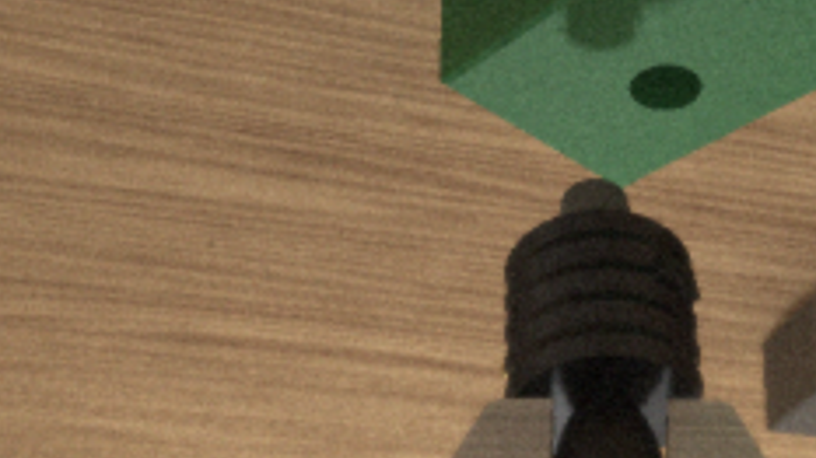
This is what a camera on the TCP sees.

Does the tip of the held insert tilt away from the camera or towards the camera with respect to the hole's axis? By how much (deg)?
13° away
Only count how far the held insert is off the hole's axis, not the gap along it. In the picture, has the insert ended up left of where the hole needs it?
Yes
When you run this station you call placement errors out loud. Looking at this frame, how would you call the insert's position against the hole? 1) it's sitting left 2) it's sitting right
1
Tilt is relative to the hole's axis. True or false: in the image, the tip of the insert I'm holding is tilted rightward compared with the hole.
False
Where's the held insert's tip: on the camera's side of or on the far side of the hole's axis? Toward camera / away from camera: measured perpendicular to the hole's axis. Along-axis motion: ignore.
far side
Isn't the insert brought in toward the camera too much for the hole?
No
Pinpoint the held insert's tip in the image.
(594, 202)
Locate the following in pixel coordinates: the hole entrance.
(665, 88)
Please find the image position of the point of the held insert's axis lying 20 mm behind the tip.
(601, 339)
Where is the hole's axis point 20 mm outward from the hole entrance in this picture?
(669, 239)
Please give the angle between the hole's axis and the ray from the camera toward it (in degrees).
54
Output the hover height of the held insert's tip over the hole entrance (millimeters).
14.0
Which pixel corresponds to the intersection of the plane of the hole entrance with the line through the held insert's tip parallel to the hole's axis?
(594, 98)
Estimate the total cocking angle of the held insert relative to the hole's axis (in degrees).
13
